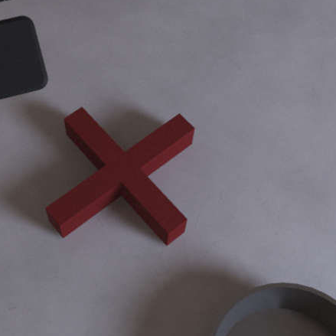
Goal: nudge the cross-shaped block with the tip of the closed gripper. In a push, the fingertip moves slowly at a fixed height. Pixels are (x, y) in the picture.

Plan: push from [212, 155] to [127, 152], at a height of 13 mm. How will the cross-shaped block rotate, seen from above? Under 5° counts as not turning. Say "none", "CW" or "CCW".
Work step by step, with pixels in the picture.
In the picture, it goes mostly left.
The center of mass is at [122, 174].
The push's line passes above the center of mass.
Pushing left, above the center of mass, turns it counterclockwise.
Answer: CCW
